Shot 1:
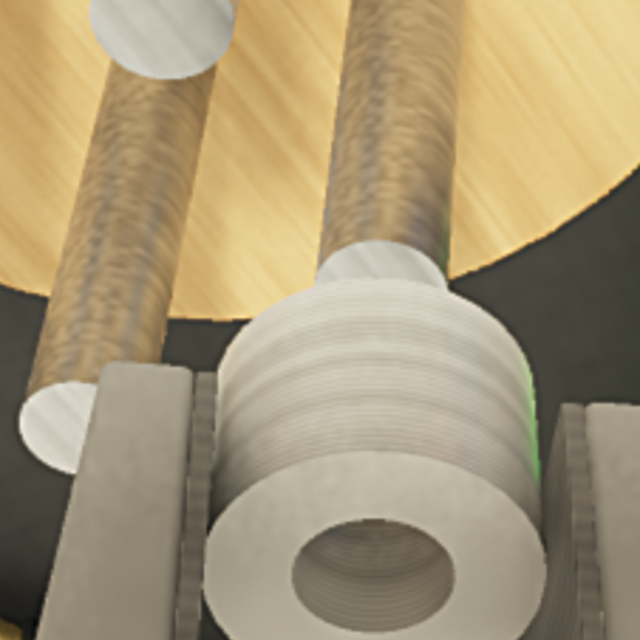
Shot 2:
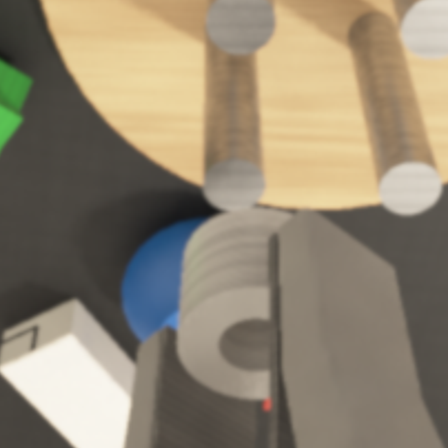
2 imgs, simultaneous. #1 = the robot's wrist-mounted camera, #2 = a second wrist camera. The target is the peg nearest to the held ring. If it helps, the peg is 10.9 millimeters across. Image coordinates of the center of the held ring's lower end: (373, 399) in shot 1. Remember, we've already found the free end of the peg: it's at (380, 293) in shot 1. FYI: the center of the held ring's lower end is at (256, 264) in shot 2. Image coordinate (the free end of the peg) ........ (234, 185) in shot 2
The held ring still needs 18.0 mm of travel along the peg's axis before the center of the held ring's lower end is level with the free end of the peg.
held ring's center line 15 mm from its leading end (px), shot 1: (373, 542)
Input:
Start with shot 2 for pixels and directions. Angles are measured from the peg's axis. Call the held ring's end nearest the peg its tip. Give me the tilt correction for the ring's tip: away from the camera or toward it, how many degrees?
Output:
Away from the camera, 3°
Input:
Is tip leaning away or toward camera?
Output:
toward
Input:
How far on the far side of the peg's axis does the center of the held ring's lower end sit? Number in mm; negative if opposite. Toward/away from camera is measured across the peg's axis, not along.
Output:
3.1
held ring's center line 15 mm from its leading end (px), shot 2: (256, 329)
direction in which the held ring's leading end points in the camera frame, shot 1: [0.01, -0.67, 0.75]
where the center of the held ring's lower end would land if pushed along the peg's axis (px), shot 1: (387, 250)
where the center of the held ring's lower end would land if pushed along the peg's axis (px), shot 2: (253, 199)
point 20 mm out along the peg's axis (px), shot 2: (236, 257)
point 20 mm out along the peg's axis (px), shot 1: (364, 461)
